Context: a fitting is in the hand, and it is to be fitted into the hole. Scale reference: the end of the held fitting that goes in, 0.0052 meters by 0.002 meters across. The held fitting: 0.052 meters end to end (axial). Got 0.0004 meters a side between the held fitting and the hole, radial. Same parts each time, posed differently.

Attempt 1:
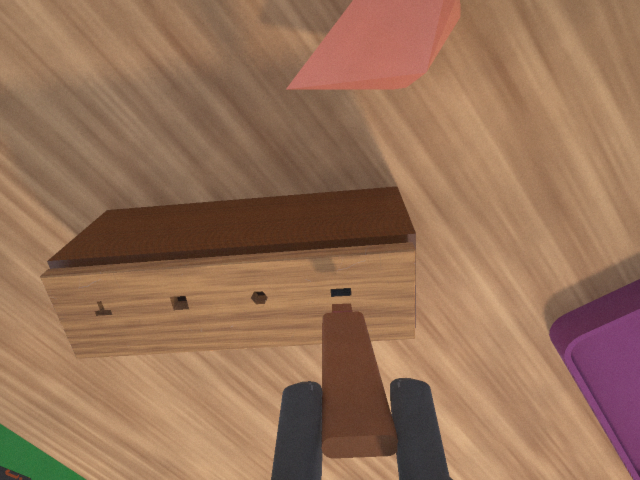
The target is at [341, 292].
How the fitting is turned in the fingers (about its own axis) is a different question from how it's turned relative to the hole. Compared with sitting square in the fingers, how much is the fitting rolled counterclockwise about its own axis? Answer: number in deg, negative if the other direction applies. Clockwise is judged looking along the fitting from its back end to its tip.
-2
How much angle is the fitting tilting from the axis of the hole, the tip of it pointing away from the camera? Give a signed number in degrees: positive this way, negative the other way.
11
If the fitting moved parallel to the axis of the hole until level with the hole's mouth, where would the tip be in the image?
[341, 292]
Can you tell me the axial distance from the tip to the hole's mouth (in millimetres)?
7.3

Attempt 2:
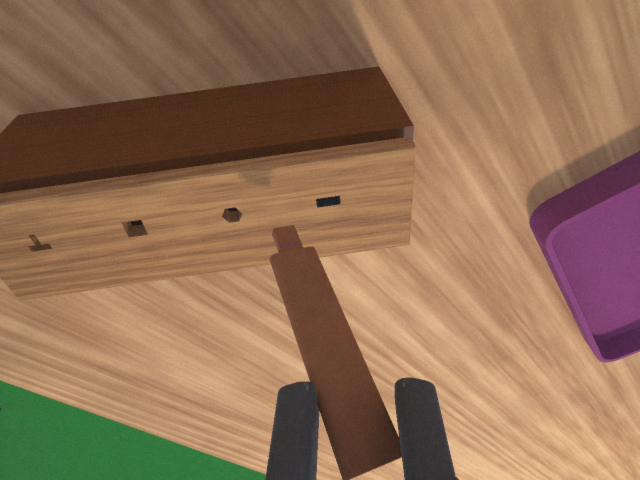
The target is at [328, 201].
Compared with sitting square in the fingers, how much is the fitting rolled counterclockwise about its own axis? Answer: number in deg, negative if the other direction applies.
-19
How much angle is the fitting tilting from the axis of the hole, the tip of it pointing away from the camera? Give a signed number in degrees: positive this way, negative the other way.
-18
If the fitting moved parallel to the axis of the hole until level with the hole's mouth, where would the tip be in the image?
[281, 207]
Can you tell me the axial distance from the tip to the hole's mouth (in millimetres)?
8.4

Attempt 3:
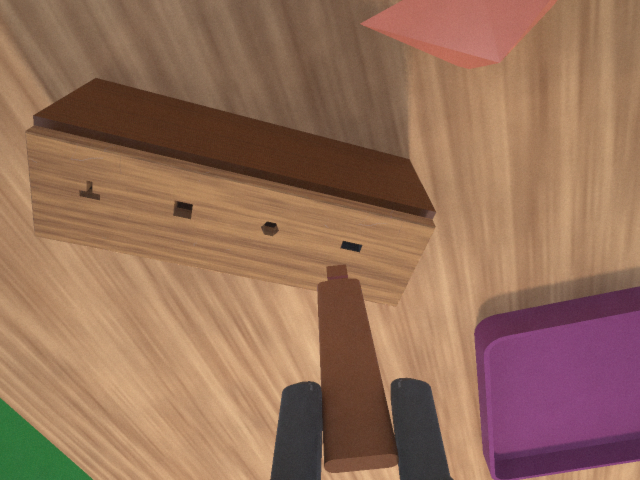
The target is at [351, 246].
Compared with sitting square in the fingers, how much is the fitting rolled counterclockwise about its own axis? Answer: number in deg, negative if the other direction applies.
0
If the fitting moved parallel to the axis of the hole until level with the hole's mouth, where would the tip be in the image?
[333, 241]
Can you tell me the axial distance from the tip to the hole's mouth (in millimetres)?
12.4

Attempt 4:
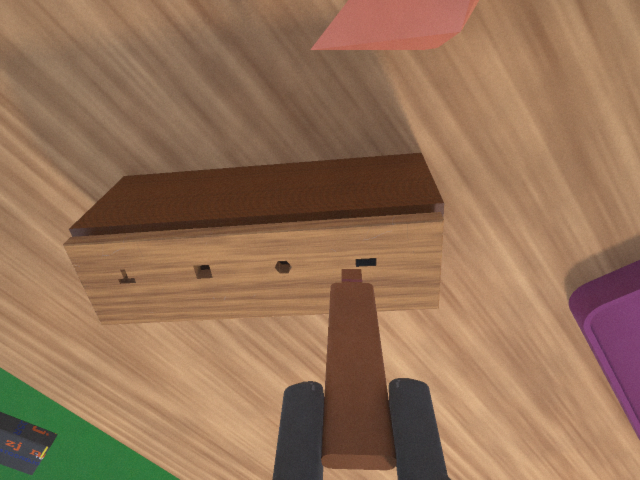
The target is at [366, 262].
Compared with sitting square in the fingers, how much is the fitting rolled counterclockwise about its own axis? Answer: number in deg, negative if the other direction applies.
-5
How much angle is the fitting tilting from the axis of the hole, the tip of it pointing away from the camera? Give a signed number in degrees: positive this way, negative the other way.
0
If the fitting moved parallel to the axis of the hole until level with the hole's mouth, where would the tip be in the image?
[350, 252]
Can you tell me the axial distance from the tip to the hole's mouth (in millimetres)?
9.2

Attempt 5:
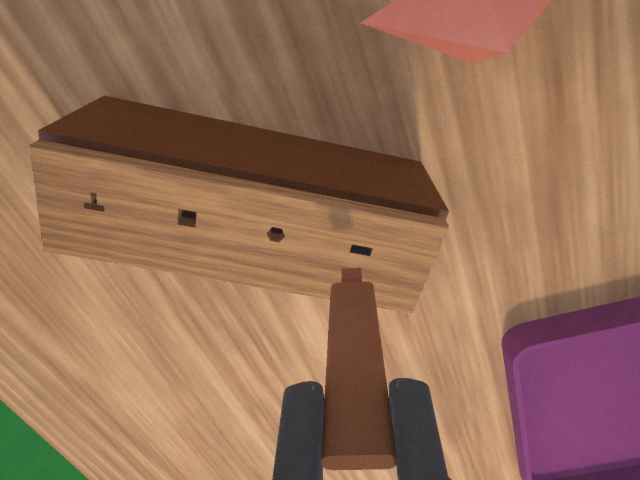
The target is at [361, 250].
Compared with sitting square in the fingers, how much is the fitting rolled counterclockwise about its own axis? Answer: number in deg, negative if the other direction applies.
0
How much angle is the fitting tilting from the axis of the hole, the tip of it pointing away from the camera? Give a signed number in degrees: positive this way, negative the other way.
-1
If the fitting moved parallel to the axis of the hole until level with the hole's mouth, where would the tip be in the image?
[349, 254]
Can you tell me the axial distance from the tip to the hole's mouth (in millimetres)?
8.0

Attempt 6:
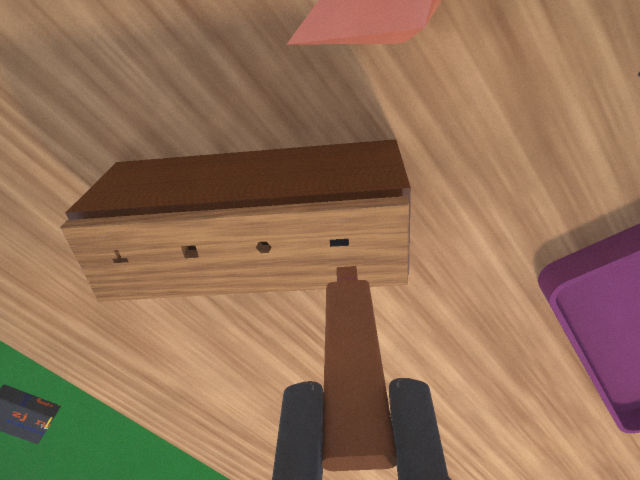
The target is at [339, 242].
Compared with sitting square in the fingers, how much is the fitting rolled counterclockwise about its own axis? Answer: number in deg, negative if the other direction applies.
0
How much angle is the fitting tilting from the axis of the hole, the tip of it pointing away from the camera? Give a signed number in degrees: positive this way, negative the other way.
2
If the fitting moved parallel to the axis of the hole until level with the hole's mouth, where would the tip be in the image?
[345, 226]
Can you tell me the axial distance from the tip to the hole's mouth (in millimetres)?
21.0

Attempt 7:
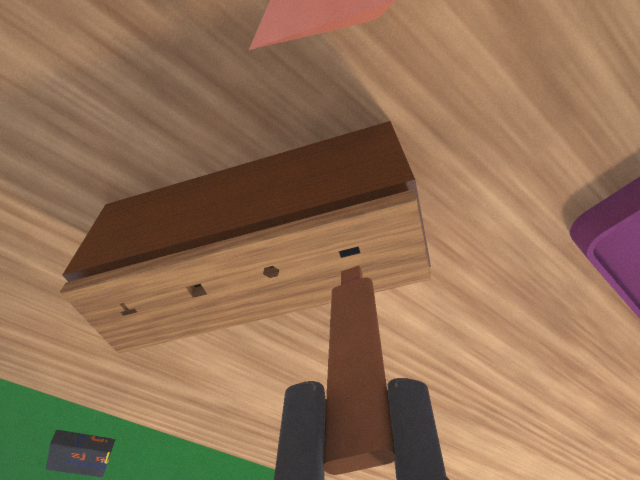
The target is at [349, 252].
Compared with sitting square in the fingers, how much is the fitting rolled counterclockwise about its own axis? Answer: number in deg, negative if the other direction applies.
19
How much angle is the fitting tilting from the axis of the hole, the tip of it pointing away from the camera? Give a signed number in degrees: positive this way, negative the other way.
7
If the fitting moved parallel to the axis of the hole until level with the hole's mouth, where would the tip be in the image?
[347, 244]
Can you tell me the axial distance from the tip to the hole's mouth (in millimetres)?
11.0

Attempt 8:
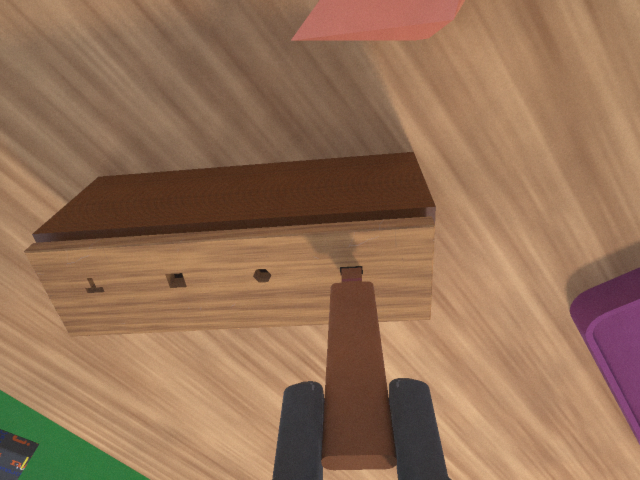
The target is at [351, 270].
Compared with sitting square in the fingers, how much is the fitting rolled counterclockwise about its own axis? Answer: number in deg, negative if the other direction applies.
0
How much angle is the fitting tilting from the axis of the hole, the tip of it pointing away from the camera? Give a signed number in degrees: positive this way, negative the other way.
0
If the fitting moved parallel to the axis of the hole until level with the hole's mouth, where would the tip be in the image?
[351, 270]
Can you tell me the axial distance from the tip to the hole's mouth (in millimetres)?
0.1
